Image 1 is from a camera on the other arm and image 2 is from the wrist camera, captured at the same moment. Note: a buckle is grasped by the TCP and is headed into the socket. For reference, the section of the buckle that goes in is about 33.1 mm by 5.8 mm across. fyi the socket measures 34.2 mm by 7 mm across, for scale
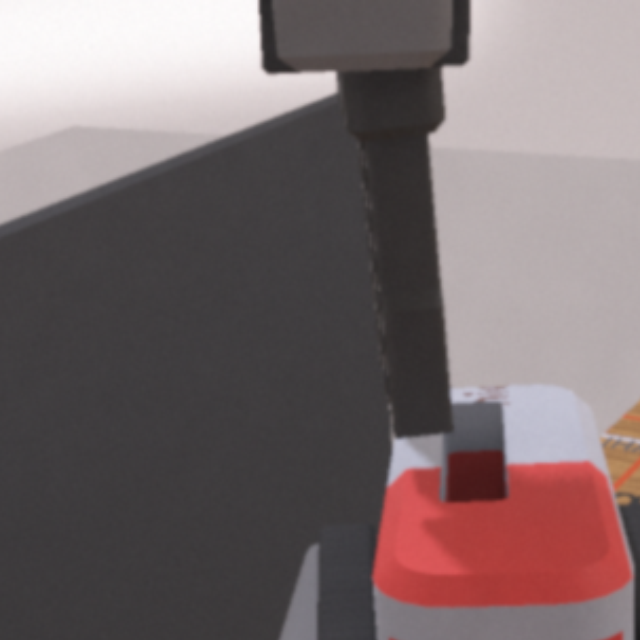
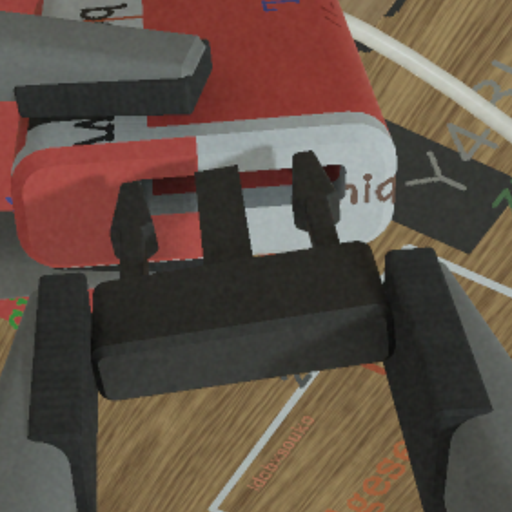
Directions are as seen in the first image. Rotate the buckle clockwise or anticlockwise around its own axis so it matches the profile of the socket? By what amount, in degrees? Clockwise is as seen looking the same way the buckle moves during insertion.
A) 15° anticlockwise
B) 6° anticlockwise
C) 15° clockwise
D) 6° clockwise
D
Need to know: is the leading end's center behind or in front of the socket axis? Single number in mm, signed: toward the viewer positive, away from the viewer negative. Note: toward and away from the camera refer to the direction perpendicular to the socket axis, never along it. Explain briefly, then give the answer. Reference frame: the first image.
The first image: leading end at (413, 393), socket at (473, 446)
The second image: leading end at (218, 183), socket at (238, 190)
Let g be the gap along the axis, d the offset away from the first image's camera, and s the offset to the right in the first image
s ≈ -6.2 mm
In the first image it looks 6.0 mm out along the axis: 0.95 g + 0.32 d + 0.01 s = 6.0
In the second image it looks -2.8 mm across the axis (right is positive): 1.0 d - 0.07 s = -2.8
Solving: g = 7.5 mm, d = -3.2 mm
Answer: 3.2
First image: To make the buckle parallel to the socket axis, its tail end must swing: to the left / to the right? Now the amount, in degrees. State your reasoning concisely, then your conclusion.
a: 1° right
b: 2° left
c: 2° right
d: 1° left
Leading end at (413, 393)
30 mm back along its center line: (385, 102)
If it were straight, that would be at (396, 101)
The difference has a component of 11.2 px to the left
At about 10.16 px/mm, that's 11.2 / 10.16 = 1.1 mm
Its tail end leans asin(1.1 / 30) = 2° that way, so its leading end points to the right
Answer: c
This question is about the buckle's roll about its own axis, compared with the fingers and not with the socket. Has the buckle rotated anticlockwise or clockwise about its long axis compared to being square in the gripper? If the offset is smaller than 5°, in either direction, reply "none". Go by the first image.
Anticlockwise
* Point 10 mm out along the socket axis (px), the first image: (470, 358)
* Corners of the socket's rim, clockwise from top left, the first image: (444, 403), (502, 400), (509, 500), (438, 503)
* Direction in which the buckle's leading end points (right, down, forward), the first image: [0.12, 0.92, 0.37]
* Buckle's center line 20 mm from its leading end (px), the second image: (227, 251)
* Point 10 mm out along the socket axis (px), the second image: (243, 224)
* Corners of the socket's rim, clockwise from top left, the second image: (130, 180), (346, 163), (345, 200), (134, 216)
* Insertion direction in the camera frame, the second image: [0.03, -0.59, 0.81]
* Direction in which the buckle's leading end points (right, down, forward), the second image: [0.03, -0.56, 0.83]
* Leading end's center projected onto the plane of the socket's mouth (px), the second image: (215, 159)
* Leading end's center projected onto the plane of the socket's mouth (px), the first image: (417, 459)
